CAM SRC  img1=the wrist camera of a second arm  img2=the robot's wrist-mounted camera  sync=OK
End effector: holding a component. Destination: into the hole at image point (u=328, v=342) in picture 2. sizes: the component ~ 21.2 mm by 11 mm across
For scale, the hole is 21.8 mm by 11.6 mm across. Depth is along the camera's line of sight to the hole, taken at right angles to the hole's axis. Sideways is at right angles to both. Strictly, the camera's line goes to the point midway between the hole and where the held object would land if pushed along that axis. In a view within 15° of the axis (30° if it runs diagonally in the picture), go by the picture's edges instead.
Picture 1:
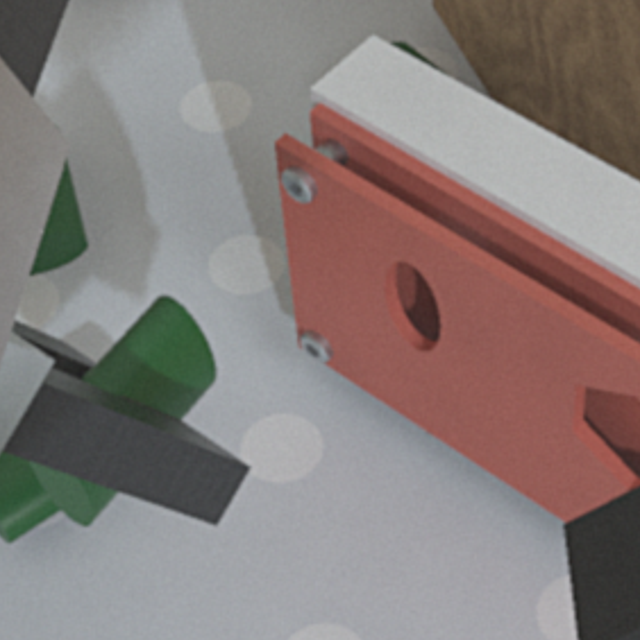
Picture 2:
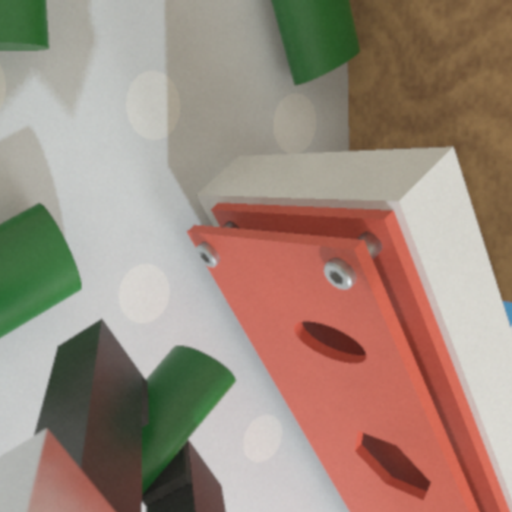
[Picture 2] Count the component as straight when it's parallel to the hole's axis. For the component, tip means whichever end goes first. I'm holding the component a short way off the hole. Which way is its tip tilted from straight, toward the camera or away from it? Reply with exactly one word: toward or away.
toward
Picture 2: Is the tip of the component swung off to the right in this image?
No.
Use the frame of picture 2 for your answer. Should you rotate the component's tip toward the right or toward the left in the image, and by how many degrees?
Toward the right, 5°
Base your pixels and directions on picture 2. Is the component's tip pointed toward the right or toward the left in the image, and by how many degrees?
Toward the left, 5°
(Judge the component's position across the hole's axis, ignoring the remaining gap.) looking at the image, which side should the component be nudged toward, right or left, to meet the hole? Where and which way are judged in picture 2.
right
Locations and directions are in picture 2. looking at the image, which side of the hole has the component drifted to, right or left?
left
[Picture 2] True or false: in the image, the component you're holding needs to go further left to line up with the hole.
False
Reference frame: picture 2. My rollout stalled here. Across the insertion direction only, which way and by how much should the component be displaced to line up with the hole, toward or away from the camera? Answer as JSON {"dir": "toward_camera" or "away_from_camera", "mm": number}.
{"dir": "away_from_camera", "mm": 16}
